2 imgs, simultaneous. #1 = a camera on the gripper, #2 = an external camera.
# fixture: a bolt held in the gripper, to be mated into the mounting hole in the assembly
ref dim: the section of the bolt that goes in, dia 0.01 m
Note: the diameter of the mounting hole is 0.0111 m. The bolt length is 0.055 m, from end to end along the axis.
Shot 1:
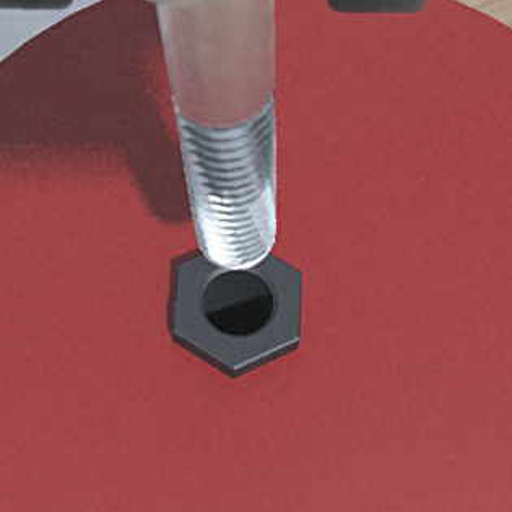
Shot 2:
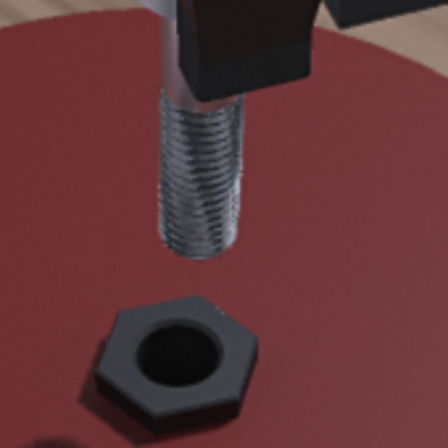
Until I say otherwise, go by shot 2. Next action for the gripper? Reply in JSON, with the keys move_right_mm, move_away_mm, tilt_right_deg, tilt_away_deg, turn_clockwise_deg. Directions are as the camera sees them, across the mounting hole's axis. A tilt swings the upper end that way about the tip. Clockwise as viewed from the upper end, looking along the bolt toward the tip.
{"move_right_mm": -3.0, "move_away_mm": 0.5, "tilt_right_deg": -1, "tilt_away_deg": 5, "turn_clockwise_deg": 0}
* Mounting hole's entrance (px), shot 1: x=238, y=300
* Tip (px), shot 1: x=236, y=236
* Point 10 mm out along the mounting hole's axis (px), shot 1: x=241, y=269
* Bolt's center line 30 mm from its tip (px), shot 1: x=220, y=65
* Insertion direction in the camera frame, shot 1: [-0.01, 0.27, 0.96]
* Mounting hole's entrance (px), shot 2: x=177, y=352
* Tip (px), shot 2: x=198, y=231
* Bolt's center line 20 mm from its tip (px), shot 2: x=201, y=125
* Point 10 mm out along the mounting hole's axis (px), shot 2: x=176, y=302
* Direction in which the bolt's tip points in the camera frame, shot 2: [-0.01, 0.57, 0.83]
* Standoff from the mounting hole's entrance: 23.6 mm
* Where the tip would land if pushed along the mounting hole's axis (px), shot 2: x=199, y=354
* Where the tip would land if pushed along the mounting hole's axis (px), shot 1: x=229, y=316
